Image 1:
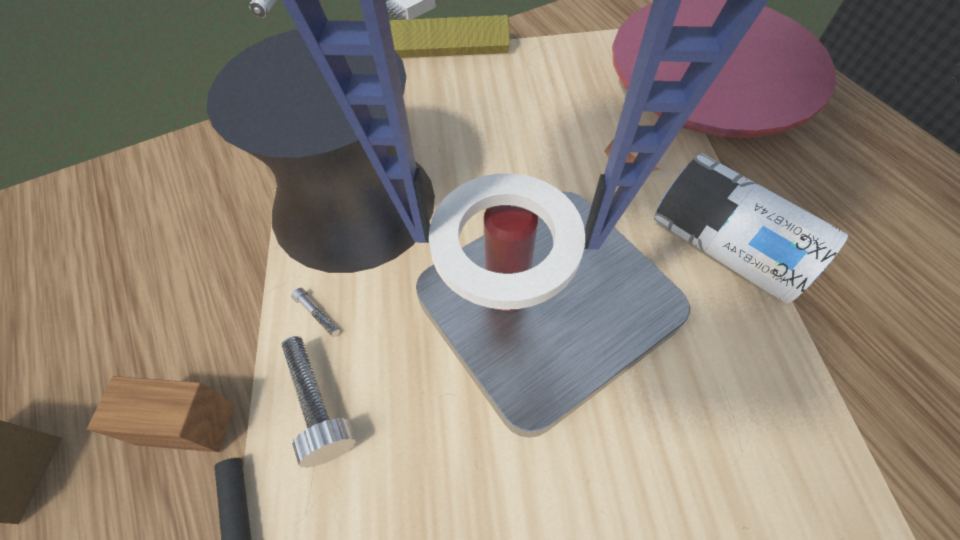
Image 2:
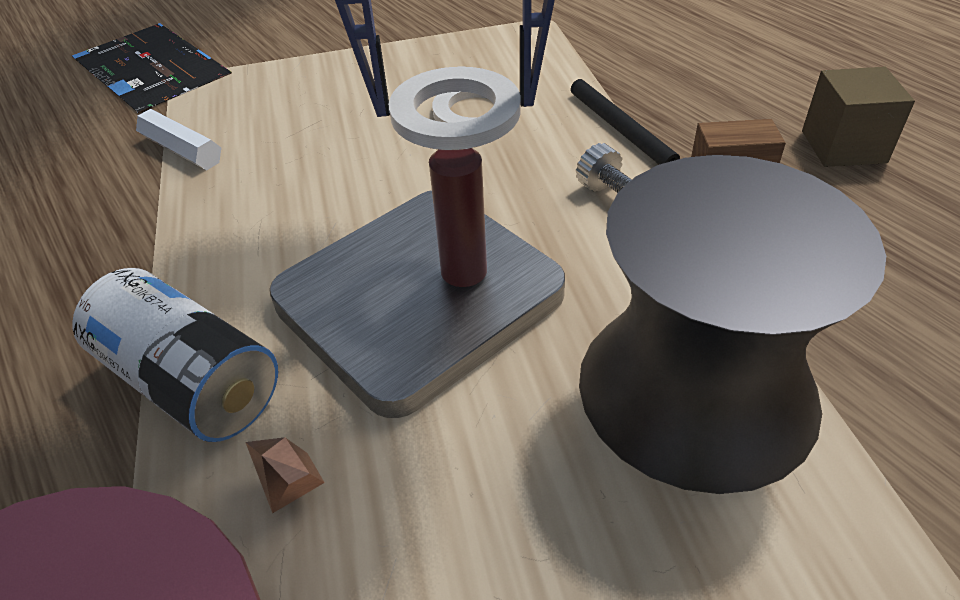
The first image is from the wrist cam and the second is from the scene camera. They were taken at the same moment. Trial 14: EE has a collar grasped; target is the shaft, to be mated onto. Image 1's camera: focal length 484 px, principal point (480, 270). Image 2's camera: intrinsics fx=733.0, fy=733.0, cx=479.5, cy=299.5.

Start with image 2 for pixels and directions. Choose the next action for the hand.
Move the collar 14 mm towards the camera. Then slide it straight on.
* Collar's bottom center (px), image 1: (506, 242)
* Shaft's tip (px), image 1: (510, 214)
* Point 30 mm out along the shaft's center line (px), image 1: (515, 140)
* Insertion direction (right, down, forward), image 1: [0.02, 0.51, 0.86]
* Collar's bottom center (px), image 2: (455, 113)
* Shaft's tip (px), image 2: (454, 155)
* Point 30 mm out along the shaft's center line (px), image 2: (447, 66)
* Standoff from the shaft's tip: 6 mm
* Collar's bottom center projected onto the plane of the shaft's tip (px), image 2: (456, 129)
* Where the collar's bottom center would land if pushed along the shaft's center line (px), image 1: (505, 254)
